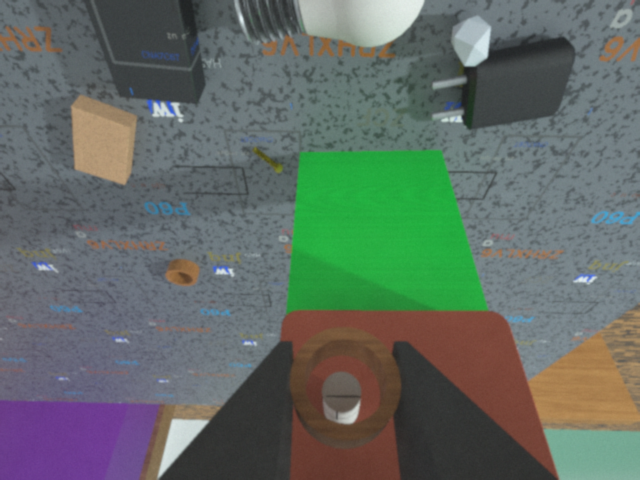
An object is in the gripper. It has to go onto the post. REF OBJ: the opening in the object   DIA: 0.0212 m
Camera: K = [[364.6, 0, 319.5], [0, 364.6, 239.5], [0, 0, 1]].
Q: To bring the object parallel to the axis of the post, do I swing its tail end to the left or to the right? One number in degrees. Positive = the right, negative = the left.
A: -2
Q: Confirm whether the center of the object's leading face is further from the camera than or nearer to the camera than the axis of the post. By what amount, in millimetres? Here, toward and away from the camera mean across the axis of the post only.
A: nearer, 2.1 mm
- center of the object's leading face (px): [342, 392]
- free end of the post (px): [341, 391]
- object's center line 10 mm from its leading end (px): [344, 381]
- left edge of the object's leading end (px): [293, 388]
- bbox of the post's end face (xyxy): [322, 371, 361, 412]
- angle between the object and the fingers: 72 degrees
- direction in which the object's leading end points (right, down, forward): [0.00, 0.62, 0.79]
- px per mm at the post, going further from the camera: 3.4
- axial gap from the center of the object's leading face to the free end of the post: 6.9 mm
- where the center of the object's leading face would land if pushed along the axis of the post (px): [342, 398]
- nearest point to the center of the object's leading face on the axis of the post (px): [341, 384]
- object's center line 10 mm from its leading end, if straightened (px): [343, 380]
